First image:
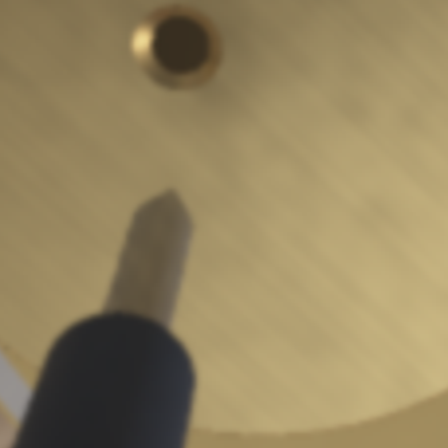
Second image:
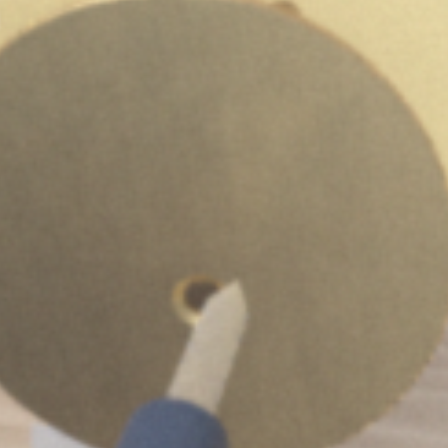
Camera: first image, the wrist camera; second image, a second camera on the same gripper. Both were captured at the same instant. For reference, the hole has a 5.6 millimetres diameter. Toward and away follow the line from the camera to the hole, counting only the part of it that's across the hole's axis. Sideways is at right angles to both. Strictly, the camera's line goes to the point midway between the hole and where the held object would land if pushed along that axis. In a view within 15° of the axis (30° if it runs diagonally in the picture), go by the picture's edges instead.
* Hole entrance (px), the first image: [178, 48]
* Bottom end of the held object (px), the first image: [172, 192]
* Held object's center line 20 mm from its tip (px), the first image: [145, 287]
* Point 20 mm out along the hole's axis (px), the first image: [139, 113]
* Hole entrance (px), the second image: [201, 301]
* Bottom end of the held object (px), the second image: [236, 283]
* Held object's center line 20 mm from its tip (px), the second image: [205, 365]
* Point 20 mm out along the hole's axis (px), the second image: [174, 385]
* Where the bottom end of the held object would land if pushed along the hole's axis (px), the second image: [246, 248]
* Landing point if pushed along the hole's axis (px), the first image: [187, 157]
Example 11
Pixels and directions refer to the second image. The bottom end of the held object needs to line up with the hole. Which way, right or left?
Left
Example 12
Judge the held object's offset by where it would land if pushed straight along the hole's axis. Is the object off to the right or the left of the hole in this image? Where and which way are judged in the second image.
The right
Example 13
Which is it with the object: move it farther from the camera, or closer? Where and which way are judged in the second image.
Move it farther from the camera, 10.0 mm.
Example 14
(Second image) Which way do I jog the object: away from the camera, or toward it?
away
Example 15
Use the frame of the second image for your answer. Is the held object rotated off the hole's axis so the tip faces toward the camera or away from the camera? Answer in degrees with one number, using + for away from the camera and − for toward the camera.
3
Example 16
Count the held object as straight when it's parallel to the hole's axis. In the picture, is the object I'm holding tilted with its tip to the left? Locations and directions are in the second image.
No
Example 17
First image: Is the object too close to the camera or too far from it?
Too far
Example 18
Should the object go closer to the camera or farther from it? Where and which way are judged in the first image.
Closer
